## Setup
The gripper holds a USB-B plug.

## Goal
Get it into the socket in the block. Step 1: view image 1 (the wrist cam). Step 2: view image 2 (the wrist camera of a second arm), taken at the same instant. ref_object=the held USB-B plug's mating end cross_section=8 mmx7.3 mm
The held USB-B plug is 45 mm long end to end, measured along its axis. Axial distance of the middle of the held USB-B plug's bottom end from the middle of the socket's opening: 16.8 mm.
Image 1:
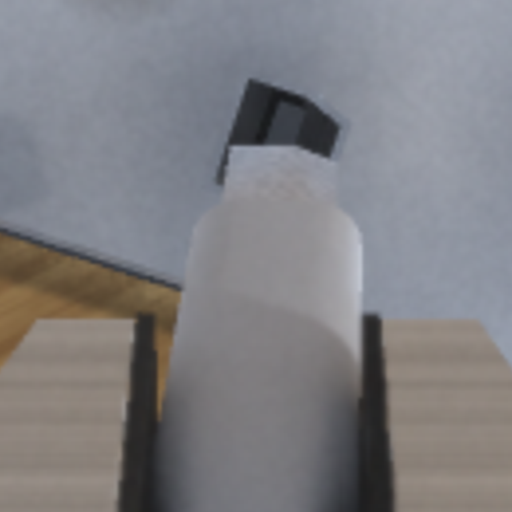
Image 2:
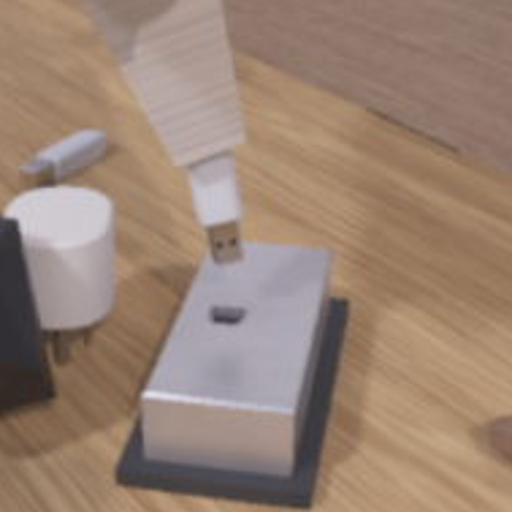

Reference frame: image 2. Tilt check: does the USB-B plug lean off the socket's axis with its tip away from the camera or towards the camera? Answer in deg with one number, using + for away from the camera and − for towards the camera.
-1.5

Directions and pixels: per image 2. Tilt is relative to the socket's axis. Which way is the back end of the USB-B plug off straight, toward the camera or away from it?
Away from the camera, by 1.5°.

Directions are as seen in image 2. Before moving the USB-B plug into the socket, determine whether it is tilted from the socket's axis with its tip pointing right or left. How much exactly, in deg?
11.5° right

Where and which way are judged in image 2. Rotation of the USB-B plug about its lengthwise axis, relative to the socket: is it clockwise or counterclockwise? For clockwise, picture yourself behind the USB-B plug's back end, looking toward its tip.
counterclockwise

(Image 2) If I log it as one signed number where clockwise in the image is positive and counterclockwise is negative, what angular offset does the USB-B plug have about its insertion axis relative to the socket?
-18.6°
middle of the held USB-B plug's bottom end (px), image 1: (284, 198)
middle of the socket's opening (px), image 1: (279, 146)
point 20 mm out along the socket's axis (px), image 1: (284, 211)
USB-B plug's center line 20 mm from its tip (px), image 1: (271, 340)
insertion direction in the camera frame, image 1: [-0.01, -0.08, 1.00]
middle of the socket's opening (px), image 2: (226, 315)
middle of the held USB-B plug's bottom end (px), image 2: (228, 258)
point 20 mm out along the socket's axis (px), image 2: (228, 247)
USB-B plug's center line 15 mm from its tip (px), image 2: (217, 204)
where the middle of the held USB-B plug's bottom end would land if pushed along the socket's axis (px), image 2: (227, 315)
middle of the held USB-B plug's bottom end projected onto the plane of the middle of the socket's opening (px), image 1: (280, 145)
